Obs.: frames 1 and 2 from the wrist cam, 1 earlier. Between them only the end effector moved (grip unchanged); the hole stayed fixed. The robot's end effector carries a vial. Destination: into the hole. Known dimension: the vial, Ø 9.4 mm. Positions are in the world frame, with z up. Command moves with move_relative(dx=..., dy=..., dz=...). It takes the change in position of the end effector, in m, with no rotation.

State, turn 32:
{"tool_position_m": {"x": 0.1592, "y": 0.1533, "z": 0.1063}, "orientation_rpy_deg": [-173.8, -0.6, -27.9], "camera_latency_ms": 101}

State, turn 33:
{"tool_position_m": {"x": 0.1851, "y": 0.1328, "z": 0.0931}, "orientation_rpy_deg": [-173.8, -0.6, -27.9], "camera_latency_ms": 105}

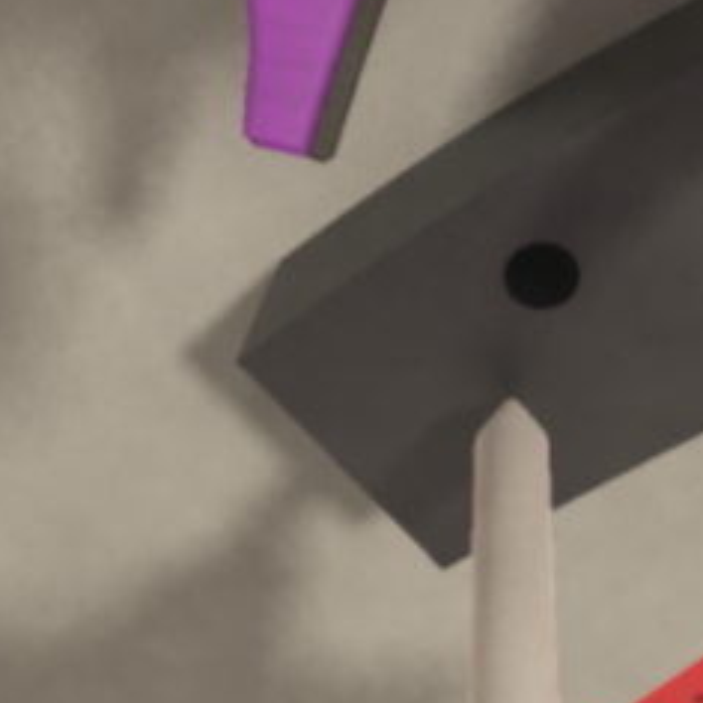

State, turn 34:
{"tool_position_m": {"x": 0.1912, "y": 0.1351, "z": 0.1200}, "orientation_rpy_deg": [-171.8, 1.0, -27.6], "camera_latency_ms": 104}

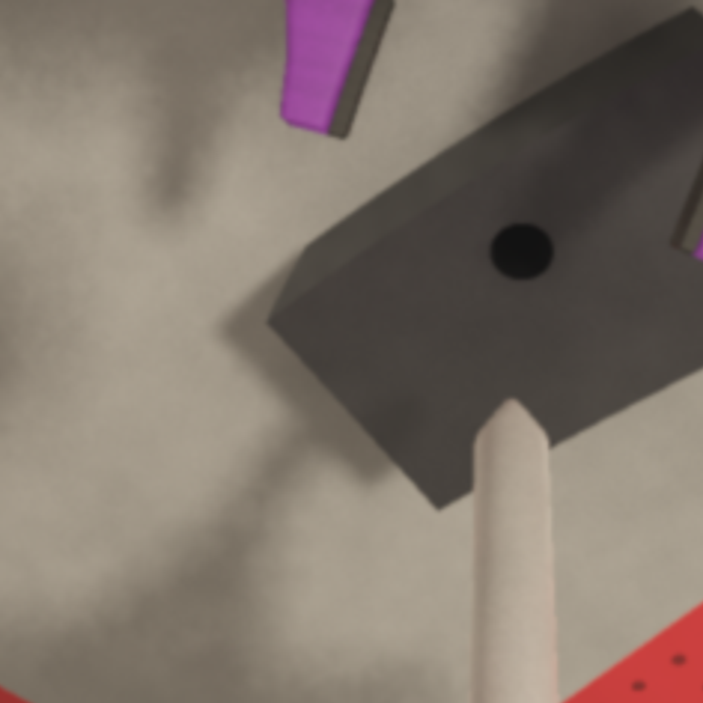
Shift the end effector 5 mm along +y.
move_relative(dx=0.0000, dy=0.0050, dz=0.0000)
